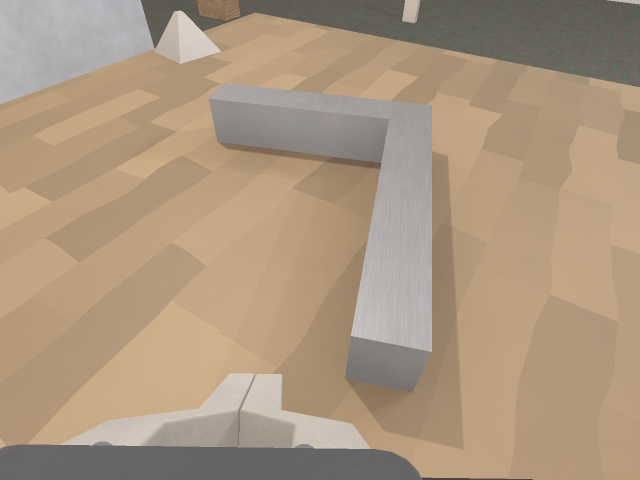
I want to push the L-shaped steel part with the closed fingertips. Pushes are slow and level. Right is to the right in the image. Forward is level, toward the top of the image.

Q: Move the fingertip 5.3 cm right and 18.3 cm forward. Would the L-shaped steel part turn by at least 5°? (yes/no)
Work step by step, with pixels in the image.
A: The push goes from (255, 390) to (370, 114).
In the image, it goes mostly up.
The center of mass is at (353, 167). Projected to the push's height, it's at (353, 161).
The push's line passes through the center of mass.
Pushing up, through the center of mass, slides it with almost no turn.
Answer: no

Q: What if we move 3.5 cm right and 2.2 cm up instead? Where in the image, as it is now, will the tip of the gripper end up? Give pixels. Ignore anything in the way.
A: (377, 356)

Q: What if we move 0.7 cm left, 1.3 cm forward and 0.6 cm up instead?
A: (236, 340)
